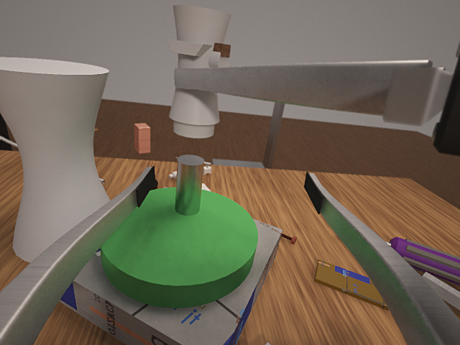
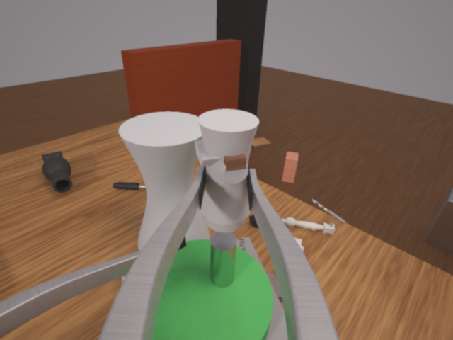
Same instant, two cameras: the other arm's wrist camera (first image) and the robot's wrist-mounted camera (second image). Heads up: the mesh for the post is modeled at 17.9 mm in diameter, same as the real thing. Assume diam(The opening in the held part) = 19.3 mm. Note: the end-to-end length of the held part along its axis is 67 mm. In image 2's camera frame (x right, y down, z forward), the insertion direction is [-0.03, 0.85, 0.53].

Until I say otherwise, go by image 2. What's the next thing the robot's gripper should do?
It's lined up and straight, so slide it straight on.
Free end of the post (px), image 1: (190, 159)
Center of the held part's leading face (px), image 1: (193, 131)
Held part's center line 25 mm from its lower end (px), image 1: (196, 91)
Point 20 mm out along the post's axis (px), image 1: (193, 131)
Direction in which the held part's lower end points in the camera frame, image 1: [-0.13, 0.90, 0.42]
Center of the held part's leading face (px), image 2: (224, 218)
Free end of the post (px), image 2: (223, 240)
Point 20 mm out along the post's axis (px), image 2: (224, 217)
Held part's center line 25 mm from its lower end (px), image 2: (226, 186)
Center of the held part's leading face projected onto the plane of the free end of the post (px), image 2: (224, 240)
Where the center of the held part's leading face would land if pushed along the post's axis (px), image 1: (191, 160)
